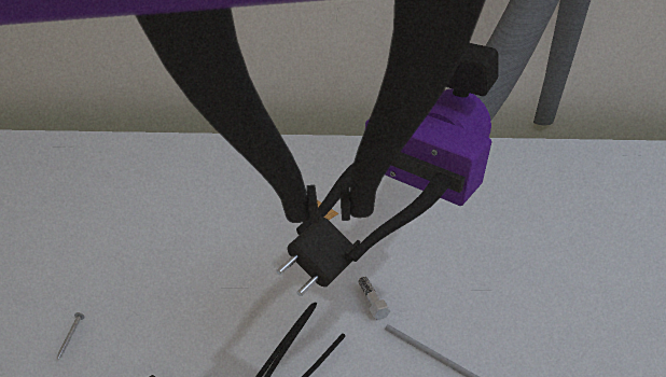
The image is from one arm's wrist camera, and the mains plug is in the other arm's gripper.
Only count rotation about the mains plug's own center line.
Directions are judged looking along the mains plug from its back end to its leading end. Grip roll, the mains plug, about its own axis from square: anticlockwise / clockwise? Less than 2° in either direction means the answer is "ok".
anticlockwise

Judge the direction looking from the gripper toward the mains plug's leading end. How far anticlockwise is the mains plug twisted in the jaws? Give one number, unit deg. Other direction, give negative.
29
